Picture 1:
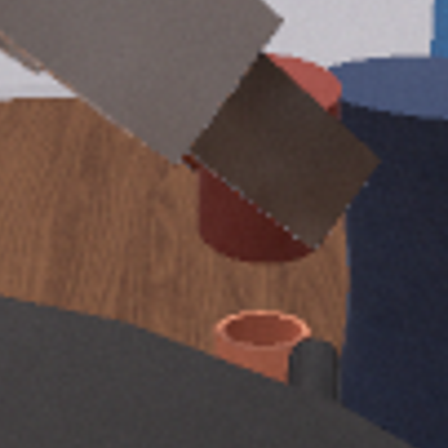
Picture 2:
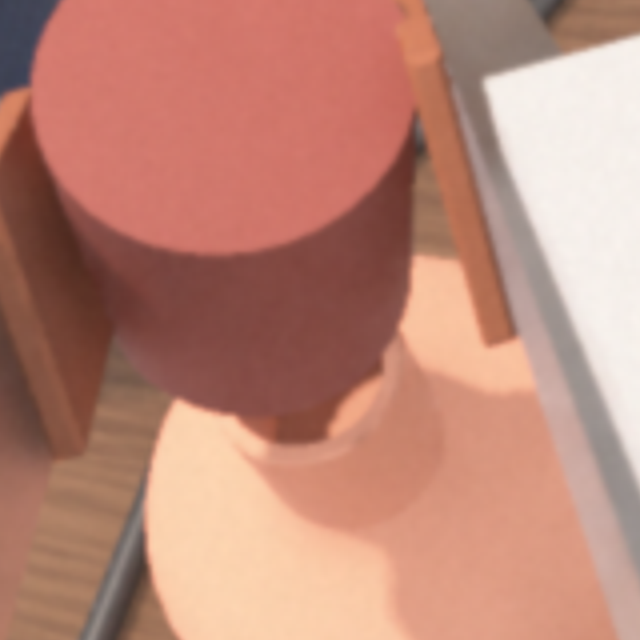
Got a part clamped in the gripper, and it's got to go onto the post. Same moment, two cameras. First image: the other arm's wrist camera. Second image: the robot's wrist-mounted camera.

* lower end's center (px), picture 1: (262, 227)
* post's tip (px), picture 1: (262, 329)
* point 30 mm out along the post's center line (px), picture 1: (265, 180)
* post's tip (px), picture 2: (302, 366)
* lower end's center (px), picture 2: (256, 270)
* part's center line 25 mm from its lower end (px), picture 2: (229, 114)
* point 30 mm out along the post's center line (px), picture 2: (191, 207)
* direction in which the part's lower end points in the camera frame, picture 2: [0.06, 0.44, 0.90]
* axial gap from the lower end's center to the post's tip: 0.022 m
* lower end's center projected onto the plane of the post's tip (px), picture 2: (329, 379)
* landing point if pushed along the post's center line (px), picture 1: (259, 335)
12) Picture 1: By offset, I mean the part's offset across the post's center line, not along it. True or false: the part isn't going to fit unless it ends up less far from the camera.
False
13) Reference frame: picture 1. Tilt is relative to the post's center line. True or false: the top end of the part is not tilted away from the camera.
True
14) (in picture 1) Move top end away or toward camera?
away
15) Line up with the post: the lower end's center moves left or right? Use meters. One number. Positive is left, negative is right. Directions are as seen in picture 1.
0.000
